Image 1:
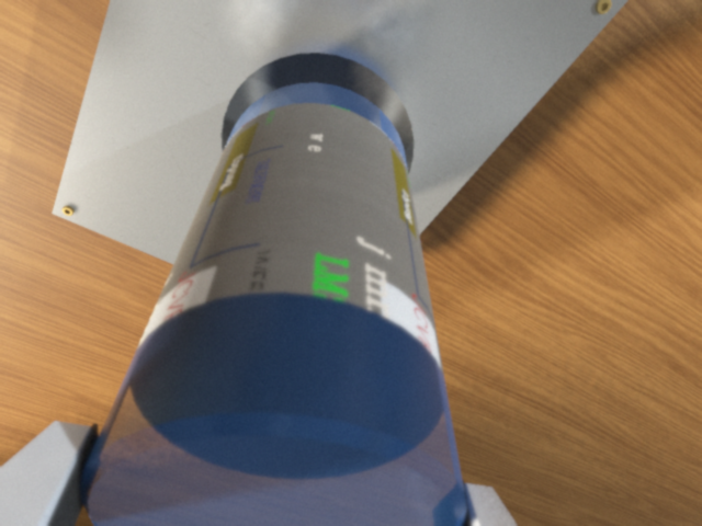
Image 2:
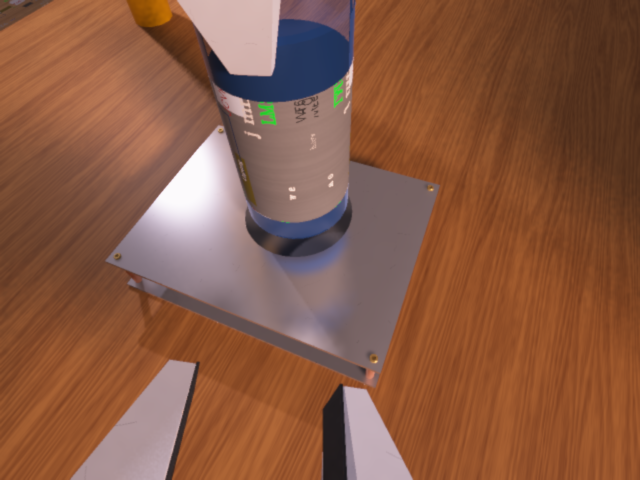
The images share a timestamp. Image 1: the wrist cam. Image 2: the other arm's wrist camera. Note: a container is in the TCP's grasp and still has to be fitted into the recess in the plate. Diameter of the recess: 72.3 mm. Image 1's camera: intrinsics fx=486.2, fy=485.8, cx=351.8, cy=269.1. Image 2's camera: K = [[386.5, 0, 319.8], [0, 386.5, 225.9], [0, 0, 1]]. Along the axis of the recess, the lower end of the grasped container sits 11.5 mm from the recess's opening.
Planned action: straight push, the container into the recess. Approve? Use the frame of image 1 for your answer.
Yes. It's lined up and straight, so slide it straight in.
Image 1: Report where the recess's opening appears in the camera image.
[318, 152]
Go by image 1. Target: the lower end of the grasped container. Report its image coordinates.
[317, 170]
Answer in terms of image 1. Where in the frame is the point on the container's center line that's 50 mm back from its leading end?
[307, 257]
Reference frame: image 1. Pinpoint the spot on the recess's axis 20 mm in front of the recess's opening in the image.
[315, 179]
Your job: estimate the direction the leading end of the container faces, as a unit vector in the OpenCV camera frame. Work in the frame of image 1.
[0.00, -0.65, 0.76]
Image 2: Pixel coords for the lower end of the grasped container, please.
[298, 199]
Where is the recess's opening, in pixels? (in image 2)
[298, 210]
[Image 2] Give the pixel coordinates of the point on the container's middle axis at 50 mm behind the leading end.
[290, 140]
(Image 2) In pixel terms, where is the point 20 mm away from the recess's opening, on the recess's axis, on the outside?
[295, 191]
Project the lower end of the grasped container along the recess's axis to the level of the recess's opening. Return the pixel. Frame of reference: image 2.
[299, 210]
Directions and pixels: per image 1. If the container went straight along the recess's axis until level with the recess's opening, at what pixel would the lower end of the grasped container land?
[318, 155]
